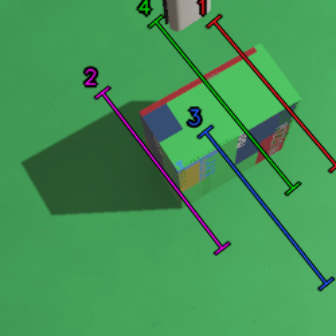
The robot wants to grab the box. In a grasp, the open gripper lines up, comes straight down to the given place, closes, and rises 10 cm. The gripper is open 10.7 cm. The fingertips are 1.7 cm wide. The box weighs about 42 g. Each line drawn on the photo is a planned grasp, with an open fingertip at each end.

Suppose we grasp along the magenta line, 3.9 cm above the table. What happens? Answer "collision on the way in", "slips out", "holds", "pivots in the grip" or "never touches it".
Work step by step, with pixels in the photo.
Open fingertips: [102, 92] and [222, 248]
Way in: clear.
The fingers overlap it by 2.5 cm from their tips.
Width at the pads: 3.6 cm
Once gripped, the pads press on it head-on.
Weight: about 42 g
Center of mass: [218, 131], 3.5 cm horizontally from the middle of where it's gripped
The pads can hold that.
Answer: holds
